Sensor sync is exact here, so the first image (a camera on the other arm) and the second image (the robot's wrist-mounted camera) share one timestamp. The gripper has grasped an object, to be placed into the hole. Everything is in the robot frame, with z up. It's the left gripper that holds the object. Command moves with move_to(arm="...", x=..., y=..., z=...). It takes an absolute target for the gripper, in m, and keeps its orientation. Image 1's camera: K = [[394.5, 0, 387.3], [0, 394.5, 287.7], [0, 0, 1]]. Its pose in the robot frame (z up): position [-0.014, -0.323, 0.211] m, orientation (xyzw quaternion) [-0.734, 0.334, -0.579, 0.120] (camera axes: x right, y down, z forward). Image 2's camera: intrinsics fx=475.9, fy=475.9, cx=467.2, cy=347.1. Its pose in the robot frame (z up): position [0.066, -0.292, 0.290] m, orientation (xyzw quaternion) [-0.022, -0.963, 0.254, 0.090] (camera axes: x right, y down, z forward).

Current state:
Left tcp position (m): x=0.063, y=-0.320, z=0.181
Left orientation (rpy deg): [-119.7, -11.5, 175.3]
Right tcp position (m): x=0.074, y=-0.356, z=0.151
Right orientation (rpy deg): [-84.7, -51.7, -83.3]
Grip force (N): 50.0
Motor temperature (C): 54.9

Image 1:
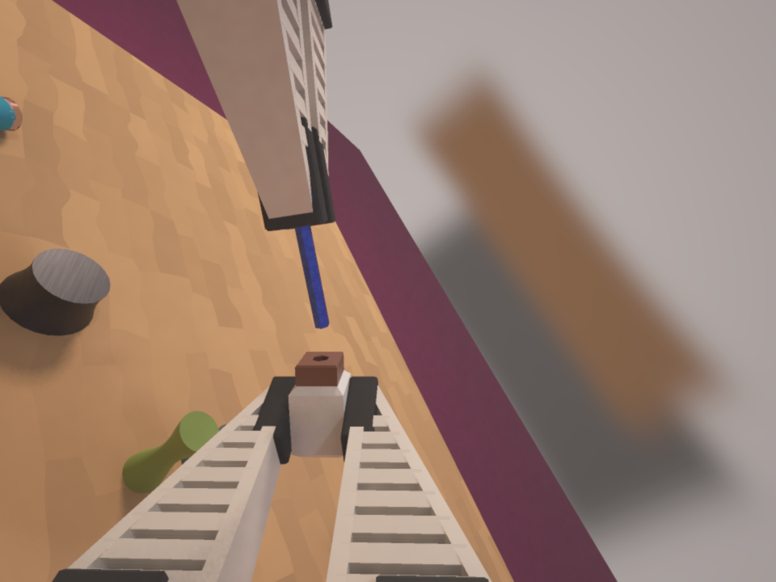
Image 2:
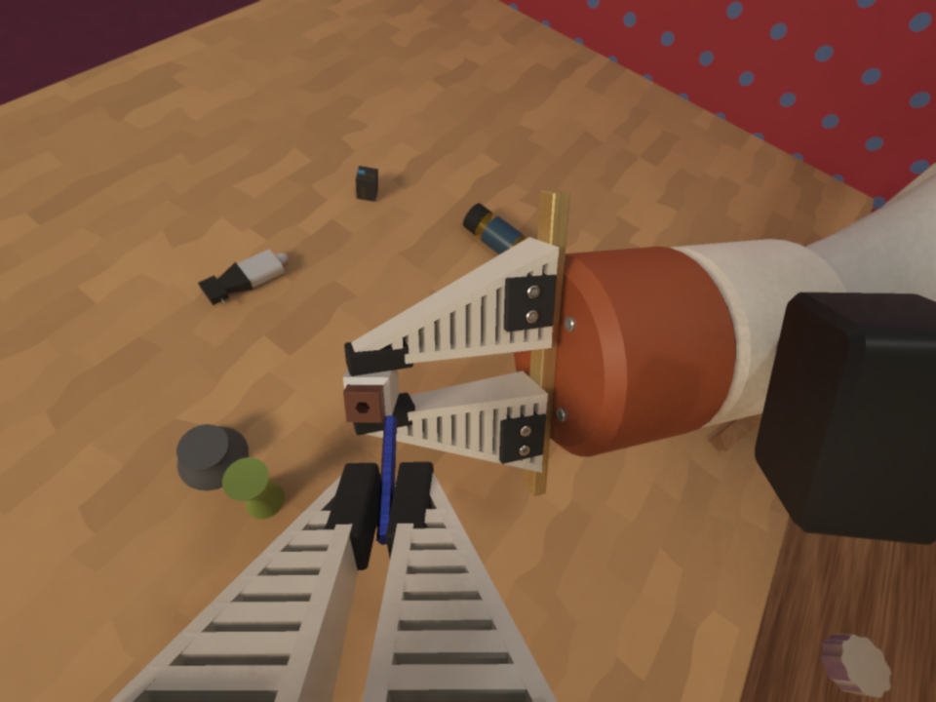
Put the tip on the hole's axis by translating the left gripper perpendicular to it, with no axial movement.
move_to(arm="left", x=0.073, y=-0.319, z=0.177)
